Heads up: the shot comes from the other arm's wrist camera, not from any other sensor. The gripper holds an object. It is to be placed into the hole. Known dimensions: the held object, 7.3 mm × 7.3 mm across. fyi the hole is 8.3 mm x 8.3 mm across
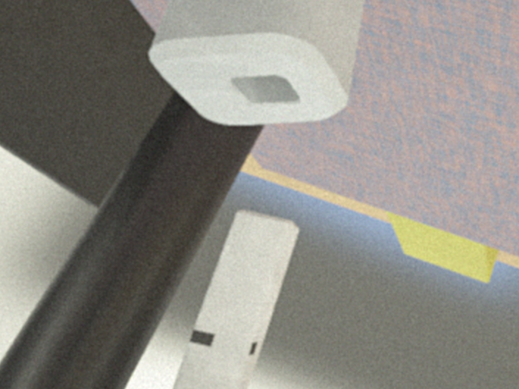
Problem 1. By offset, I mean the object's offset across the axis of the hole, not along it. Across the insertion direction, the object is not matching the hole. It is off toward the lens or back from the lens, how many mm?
Toward the lens, 2 mm.

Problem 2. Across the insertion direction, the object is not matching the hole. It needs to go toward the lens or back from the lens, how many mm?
Back from the lens, 2 mm.

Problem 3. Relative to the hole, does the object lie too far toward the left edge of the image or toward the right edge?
It lies too far toward the right edge.

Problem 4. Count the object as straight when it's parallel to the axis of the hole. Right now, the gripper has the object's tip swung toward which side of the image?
Right

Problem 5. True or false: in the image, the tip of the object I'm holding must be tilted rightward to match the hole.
False

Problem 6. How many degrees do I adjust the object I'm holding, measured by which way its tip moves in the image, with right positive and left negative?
-7°

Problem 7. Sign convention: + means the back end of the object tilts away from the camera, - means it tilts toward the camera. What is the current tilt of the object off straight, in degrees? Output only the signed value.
+14

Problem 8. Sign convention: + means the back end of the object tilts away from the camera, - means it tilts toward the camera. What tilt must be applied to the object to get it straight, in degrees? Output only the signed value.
-14
